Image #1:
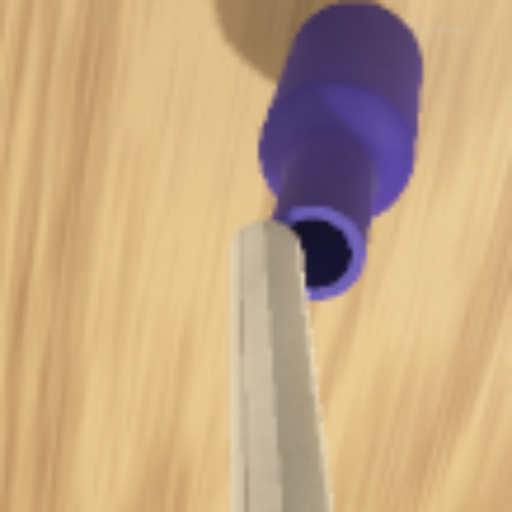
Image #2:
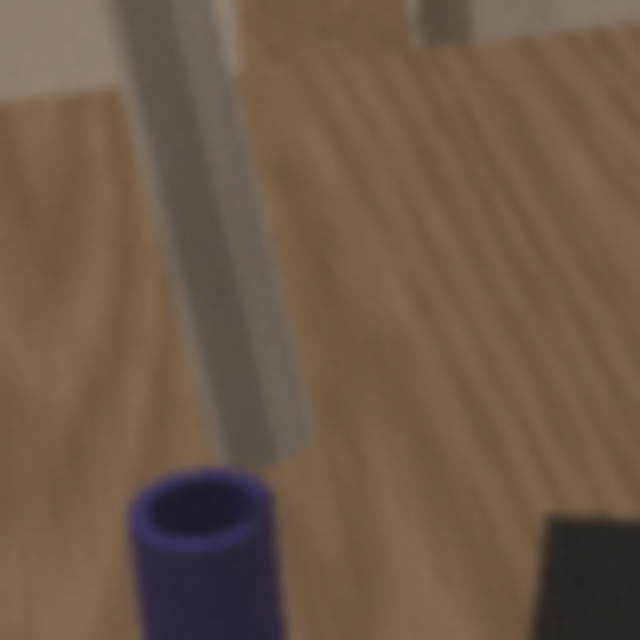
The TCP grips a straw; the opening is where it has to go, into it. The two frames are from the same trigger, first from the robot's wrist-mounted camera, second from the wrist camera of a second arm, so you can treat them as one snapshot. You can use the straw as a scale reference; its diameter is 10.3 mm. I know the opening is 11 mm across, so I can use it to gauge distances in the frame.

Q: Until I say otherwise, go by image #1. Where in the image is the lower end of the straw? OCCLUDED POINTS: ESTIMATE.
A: (265, 254)
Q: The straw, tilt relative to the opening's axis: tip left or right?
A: left
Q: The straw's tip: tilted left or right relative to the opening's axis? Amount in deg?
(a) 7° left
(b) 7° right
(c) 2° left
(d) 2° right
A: a
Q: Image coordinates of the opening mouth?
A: (314, 253)
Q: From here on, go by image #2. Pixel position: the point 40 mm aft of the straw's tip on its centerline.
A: (177, 84)
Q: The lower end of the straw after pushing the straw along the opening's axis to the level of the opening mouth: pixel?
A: (268, 509)
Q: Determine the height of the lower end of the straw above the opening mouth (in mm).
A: 8 mm
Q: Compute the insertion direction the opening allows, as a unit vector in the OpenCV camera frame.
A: [0.08, 0.96, 0.28]
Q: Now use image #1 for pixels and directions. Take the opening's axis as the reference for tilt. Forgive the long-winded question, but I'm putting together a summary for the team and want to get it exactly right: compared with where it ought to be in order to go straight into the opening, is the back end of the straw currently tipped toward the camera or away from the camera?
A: Toward
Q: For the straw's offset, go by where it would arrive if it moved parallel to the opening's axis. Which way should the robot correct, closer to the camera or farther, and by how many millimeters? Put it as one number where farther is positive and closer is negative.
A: +2 mm
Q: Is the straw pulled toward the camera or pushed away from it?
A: pulled
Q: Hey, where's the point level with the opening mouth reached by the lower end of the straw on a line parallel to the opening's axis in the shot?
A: (271, 231)
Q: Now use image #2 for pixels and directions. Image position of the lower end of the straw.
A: (261, 436)
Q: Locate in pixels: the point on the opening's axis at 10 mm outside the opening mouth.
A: (191, 419)
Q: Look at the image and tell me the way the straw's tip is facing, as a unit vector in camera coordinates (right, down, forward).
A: [0.18, 0.91, 0.38]
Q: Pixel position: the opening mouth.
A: (200, 507)
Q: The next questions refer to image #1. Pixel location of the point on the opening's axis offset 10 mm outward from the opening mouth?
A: (307, 282)
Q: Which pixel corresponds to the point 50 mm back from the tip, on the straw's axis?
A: (274, 406)
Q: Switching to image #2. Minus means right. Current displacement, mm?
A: -7 mm
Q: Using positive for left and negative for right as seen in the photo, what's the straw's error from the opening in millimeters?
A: -7 mm
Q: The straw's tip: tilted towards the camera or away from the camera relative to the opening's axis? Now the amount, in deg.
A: away, 6°
